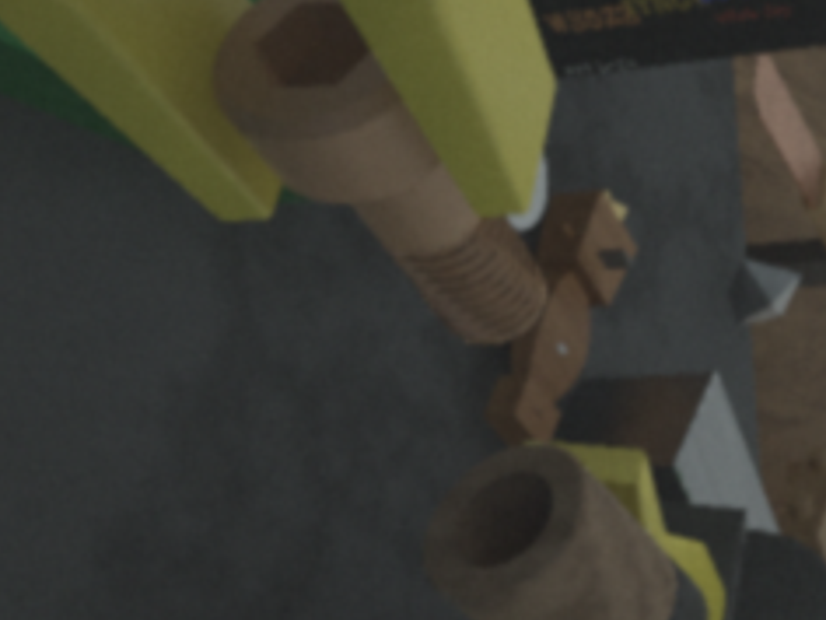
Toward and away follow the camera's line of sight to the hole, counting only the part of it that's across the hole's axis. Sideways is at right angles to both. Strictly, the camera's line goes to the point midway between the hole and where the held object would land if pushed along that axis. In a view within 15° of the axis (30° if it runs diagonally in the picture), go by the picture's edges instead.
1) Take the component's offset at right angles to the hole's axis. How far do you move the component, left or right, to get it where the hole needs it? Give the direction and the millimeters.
14 mm left
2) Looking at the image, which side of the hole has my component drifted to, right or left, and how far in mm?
Right, 14 mm
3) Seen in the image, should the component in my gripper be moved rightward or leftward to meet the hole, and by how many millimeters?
Leftward, 14 mm
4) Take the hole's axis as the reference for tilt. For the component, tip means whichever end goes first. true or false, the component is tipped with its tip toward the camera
false
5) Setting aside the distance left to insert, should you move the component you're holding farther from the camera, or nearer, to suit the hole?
Nearer
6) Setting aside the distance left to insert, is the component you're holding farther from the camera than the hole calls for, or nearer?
Farther
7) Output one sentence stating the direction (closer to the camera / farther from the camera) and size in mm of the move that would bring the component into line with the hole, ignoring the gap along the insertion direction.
Move it 6 mm closer to the camera.
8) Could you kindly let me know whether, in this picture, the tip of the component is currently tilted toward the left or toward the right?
The tip is tilted toward the left.
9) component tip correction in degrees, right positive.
3.1
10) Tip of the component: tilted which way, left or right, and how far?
3.1° to the left
